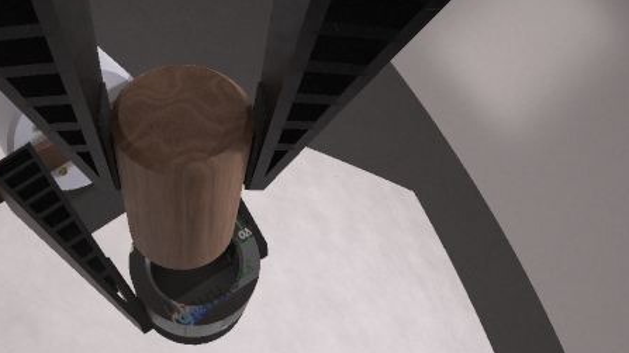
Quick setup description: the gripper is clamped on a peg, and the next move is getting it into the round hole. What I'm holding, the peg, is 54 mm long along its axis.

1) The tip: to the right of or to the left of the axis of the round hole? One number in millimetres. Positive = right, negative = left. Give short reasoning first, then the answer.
Tip at (181, 224), round hole at (194, 261)
Gap along the axis ≈ 37.3 mm
Pushed straight in, it lands at (181, 262)
Its miss has a component of 13.0 px left
Scale that way ≈ 2.73 px/mm
Offset = 13.0 / 2.73 = 4.8 mm
Final answer: -4.8
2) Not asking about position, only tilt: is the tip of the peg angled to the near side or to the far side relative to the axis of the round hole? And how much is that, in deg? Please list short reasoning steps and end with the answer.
If it were straight, the peg would be seen about 22° from end-on
It's seen about 27° from end-on
Its rear end leans 27 - 22 = 5° to the far side, so its tip points to the near side
Final answer: 5° to the near side
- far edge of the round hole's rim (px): (195, 219)
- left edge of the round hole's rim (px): (149, 259)
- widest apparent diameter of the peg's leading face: 91 px
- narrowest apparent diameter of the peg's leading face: 80 px
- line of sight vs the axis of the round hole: 18°
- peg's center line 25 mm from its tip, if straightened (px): (181, 187)
